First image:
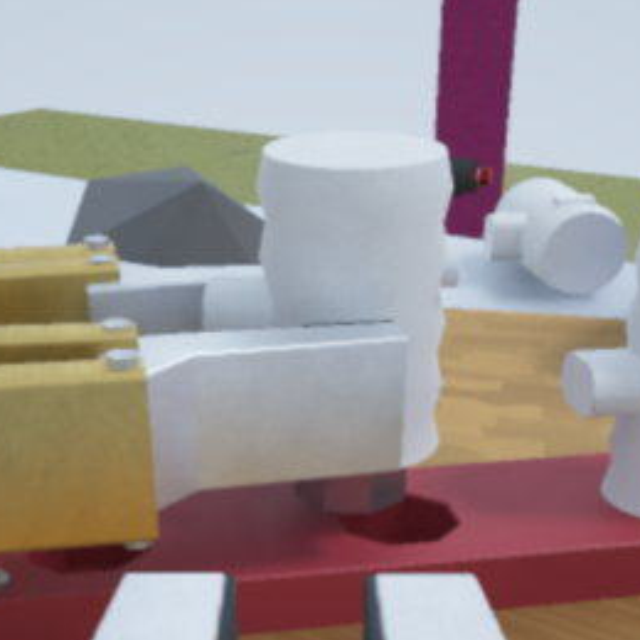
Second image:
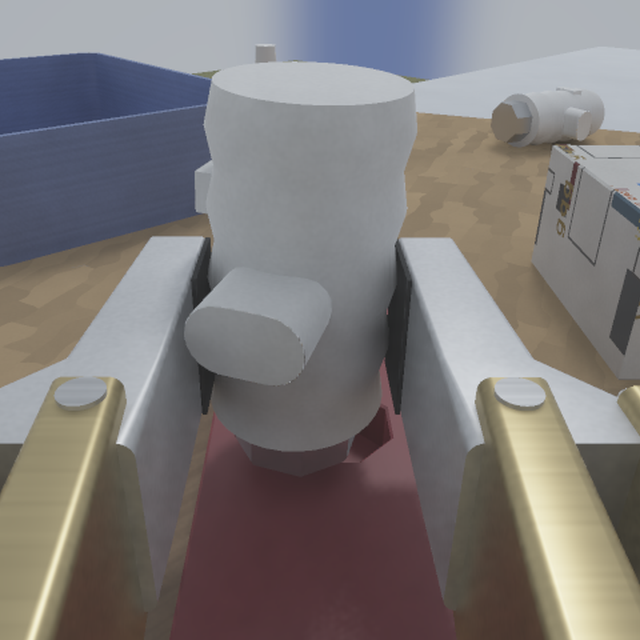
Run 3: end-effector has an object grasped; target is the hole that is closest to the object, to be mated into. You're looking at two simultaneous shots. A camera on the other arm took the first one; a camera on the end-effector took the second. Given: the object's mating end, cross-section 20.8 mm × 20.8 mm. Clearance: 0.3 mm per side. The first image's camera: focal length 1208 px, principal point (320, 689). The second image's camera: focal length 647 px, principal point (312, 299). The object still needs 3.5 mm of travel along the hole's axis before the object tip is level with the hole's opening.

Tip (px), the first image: (351, 488)
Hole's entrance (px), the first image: (397, 517)
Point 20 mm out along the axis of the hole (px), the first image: (402, 415)
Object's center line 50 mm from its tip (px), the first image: (354, 215)
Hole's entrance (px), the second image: (332, 421)
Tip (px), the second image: (295, 433)
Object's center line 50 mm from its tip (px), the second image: (310, 157)
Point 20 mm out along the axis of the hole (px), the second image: (334, 331)
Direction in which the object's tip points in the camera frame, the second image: [-0.06, 0.87, 0.48]
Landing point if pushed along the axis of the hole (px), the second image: (295, 448)
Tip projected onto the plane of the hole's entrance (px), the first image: (350, 505)

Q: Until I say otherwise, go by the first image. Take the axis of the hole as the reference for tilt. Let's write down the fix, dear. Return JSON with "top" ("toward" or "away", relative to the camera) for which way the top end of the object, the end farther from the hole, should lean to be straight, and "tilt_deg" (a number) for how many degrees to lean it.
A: {"top": "away", "tilt_deg": 3}

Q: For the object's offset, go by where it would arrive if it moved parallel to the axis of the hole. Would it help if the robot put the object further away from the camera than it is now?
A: No
